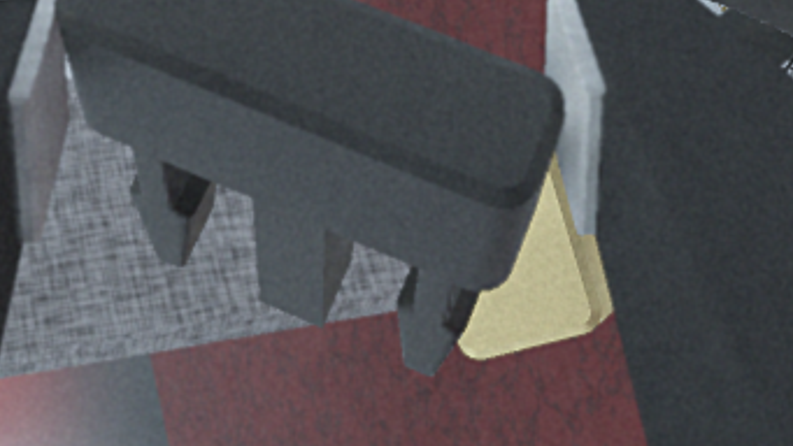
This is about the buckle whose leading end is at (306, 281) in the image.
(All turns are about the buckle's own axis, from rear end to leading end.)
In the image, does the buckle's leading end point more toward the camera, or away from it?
away

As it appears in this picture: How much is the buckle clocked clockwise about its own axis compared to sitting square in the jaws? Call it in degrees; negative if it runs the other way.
24.5

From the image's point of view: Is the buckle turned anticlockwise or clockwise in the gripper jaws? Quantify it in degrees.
clockwise, 24.5°
